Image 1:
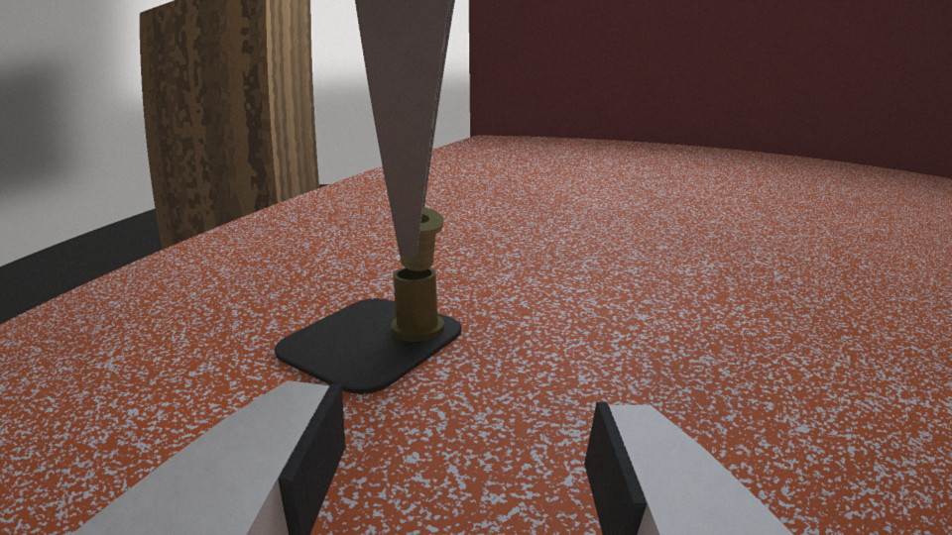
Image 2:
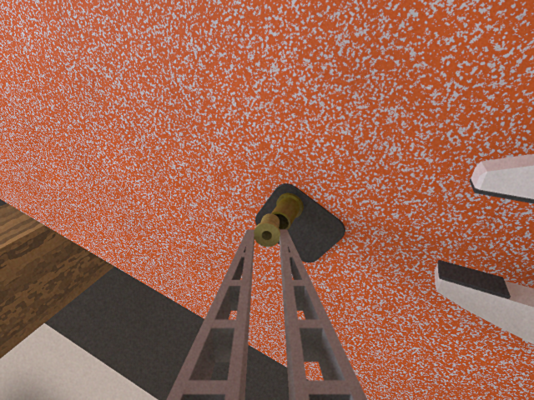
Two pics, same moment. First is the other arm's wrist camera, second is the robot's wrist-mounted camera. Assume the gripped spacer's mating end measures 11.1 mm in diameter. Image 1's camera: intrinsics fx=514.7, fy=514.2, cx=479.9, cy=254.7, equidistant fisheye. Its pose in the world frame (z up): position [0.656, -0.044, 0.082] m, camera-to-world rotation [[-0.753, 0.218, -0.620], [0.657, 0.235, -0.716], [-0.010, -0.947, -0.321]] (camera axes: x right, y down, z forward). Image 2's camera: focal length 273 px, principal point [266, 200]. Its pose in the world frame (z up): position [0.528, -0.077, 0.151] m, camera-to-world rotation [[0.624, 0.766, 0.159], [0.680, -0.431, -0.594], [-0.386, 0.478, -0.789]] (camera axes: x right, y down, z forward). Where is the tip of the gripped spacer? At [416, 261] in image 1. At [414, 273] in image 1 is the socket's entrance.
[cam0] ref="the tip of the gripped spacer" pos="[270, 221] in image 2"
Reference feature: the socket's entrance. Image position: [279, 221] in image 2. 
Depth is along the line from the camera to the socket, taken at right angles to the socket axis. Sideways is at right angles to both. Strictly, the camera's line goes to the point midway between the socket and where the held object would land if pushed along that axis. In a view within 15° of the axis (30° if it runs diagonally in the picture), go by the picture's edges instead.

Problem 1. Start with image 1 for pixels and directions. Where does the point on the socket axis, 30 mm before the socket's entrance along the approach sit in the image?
[409, 183]
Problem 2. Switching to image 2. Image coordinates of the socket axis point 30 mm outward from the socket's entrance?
[259, 252]
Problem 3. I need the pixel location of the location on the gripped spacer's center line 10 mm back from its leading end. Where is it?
[268, 229]
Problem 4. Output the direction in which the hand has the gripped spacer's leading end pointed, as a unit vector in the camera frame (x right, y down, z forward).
[0.14, -0.37, 0.92]
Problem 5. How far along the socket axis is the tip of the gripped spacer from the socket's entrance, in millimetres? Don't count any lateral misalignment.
3 mm
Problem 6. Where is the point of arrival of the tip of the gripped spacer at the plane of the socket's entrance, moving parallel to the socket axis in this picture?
[272, 219]
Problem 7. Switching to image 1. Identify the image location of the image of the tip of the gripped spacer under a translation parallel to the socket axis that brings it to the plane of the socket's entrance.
[417, 268]
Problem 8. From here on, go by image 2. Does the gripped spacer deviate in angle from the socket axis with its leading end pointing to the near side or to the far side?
far side
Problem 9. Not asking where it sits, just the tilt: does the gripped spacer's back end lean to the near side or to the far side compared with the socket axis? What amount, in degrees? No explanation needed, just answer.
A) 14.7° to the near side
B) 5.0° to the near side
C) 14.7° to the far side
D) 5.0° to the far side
A
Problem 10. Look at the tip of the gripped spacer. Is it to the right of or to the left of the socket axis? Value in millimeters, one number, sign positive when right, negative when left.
-4
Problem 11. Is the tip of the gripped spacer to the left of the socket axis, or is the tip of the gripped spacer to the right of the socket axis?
left
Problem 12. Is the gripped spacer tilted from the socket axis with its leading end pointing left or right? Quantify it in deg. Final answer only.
left, 9.2°
